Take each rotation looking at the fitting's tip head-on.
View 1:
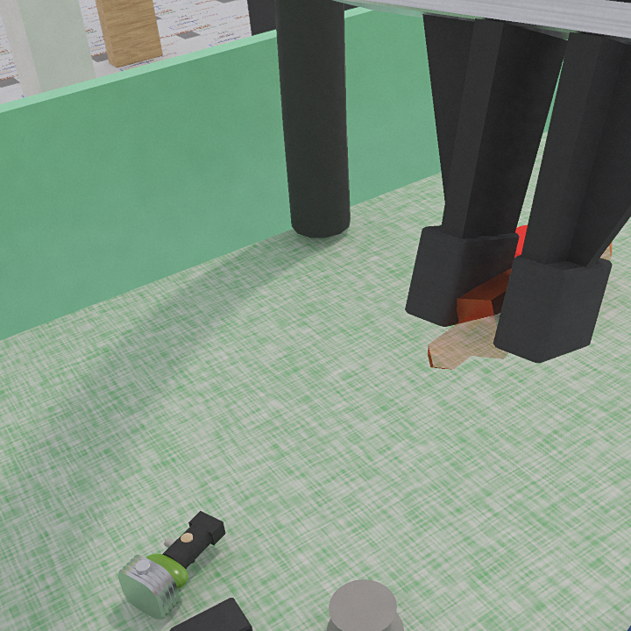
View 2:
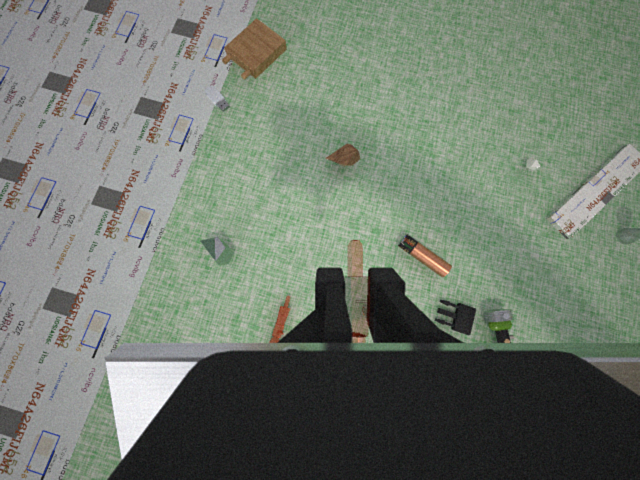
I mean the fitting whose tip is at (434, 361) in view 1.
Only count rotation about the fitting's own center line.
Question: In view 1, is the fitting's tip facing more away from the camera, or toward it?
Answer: Toward

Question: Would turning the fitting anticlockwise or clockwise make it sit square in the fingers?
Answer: Clockwise

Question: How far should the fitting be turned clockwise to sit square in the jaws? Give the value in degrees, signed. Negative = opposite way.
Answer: 16.8
